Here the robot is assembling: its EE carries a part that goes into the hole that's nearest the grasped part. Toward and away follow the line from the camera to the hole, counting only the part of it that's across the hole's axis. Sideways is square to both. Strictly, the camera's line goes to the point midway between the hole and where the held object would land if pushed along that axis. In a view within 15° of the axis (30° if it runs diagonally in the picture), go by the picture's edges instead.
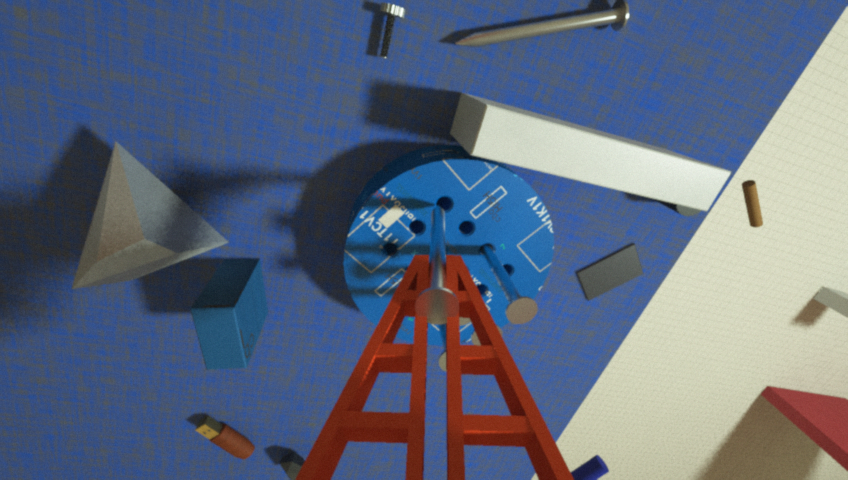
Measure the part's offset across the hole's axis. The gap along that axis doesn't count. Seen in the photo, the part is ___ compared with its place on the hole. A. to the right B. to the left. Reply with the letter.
B
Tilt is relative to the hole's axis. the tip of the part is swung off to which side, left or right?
right
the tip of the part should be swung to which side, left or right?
left
